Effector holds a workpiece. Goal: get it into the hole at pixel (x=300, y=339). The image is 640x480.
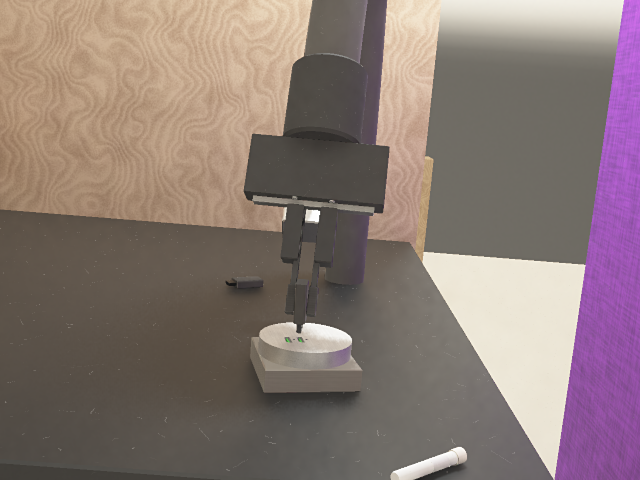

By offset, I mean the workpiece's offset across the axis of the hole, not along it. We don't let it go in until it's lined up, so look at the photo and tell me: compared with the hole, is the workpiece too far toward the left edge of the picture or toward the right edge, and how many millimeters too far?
Toward the left edge, 1.7 mm

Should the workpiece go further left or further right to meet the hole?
right
